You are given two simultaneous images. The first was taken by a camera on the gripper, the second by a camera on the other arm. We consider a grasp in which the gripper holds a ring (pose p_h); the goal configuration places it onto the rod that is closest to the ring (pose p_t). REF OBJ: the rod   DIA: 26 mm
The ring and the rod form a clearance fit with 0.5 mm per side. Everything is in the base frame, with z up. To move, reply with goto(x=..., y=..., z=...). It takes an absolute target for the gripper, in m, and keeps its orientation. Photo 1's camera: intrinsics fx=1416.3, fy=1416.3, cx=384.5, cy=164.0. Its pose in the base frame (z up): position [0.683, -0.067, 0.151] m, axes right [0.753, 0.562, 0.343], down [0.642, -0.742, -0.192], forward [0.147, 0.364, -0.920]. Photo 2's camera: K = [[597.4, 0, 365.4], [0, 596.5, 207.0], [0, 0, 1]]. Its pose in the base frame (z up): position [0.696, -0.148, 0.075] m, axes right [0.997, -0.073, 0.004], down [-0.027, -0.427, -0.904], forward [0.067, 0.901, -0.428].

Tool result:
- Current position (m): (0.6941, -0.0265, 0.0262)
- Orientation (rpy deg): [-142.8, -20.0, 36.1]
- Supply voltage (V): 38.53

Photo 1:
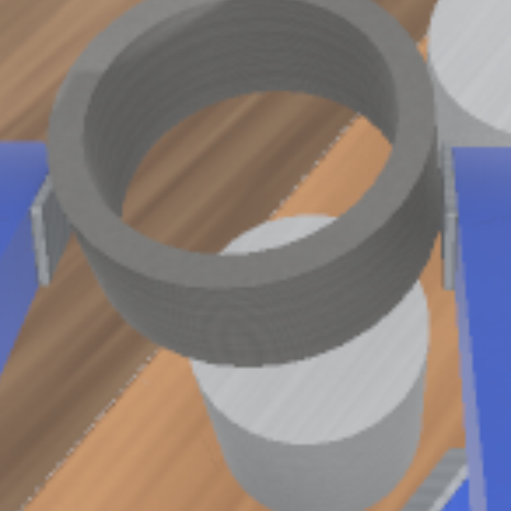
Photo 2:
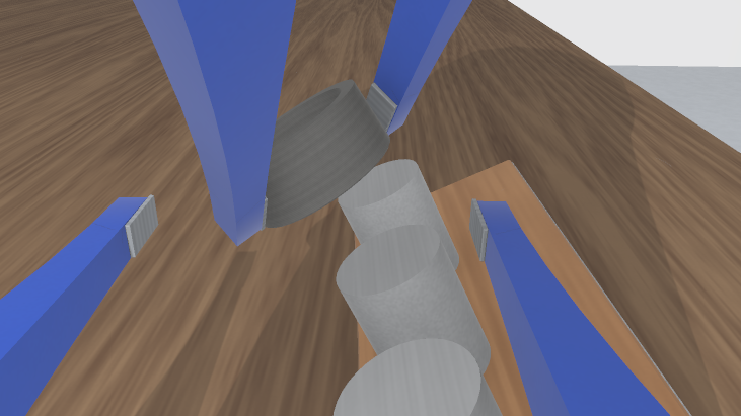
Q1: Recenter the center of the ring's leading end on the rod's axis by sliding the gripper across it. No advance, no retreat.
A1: goto(x=0.6978, y=-0.0271, z=0.0279)
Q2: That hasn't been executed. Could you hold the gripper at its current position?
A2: goto(x=0.6941, y=-0.0265, z=0.0262)
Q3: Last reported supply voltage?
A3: 38.53 V
